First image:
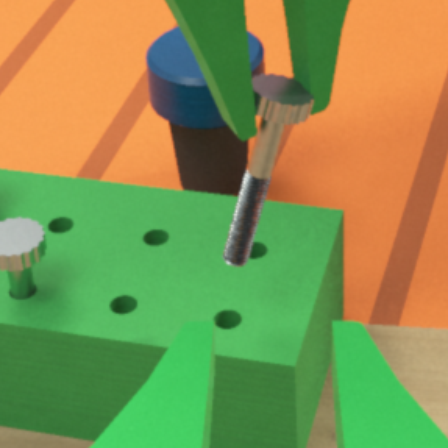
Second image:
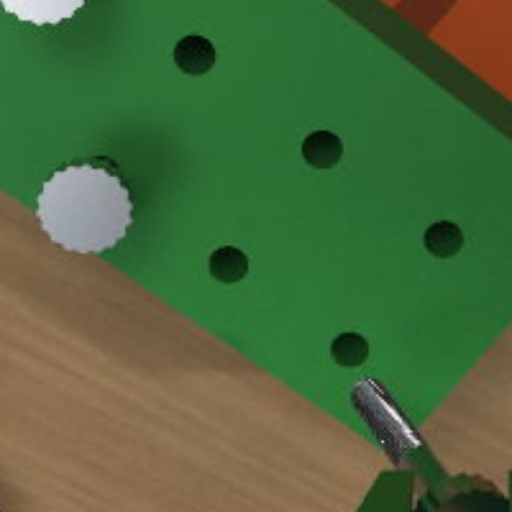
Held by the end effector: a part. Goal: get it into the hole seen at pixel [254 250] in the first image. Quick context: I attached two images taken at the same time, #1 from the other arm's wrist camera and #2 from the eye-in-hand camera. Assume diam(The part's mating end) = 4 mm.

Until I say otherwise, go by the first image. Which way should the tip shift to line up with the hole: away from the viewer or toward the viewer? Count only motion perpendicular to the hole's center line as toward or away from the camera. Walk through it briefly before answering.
The first image: tip at (234, 259), hole at (254, 250)
The second image: tip at (367, 393), hole at (443, 239)
Let g be the gap along the axis, d the offset away from the first image's camera, and s the offset to the right in the first image
s ≈ -3.2 mm
In the first image it looks -1.3 mm out along the axis: 0.77 g + 0.64 d + 0.01 s = -1.3
In the second image it looks 14.8 mm out along the axis: 0.36 g - 0.79 d + 0.5 s = 14.8
Solving: g = 11.3 mm, d = -15.6 mm
=> Away
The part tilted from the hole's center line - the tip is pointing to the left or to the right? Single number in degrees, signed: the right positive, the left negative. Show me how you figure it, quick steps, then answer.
Tip at (234, 259)
20 mm back along its center line: (266, 147)
If it were straight, that would be at (228, 152)
The difference has a component of 38.1 px to the right
At about 6.88 px/mm, that's 38.1 / 6.88 = 5.5 mm
Its tail end leans asin(5.5 / 20) = 16° that way, so its tip points to the left
=> -16
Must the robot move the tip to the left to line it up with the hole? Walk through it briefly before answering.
Tip at (234, 259), hole at (254, 250)
Gap along the axis ≈ 11.3 mm
Pushed straight in, it lands at (238, 315)
Its miss has a component of 19.7 px to the left
Scale that way ≈ 6.21 px/mm
Offset = 19.7 / 6.21 = 3.2 mm
=> No
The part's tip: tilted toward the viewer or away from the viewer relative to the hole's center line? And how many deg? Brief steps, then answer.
If it were straight, the part would be seen about 50° from end-on
It's seen about 57° from end-on
Its tail end leans 57 - 50 = 7° away from the viewer, so its tip points toward the viewer
=> 7° toward
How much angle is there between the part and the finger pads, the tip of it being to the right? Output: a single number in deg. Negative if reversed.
-21
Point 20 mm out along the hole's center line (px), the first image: (249, 152)
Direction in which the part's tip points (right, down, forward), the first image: [-0.24, 0.88, 0.41]
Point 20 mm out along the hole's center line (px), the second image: (456, 309)
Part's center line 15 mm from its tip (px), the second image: (413, 459)
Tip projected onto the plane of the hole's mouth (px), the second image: (365, 349)
